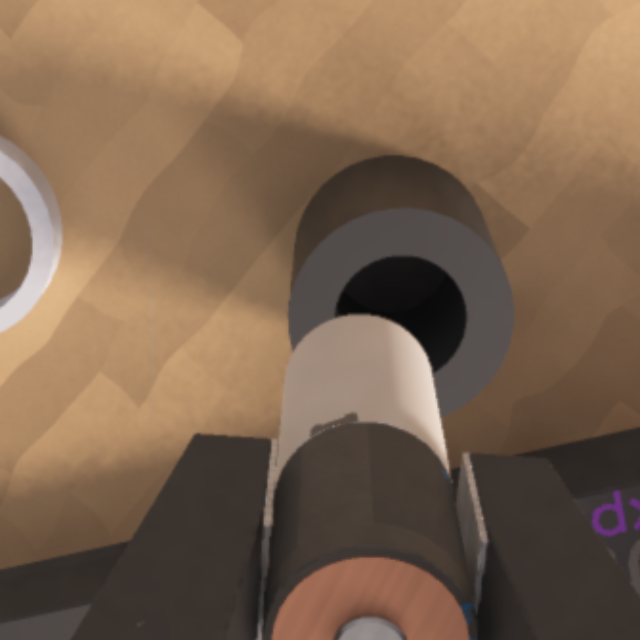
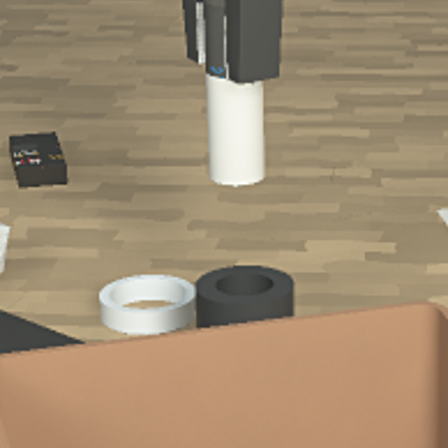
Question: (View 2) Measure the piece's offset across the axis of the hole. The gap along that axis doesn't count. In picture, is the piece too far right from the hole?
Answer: No
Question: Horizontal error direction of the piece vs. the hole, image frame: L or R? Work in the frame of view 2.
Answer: L
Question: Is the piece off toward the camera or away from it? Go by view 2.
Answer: away
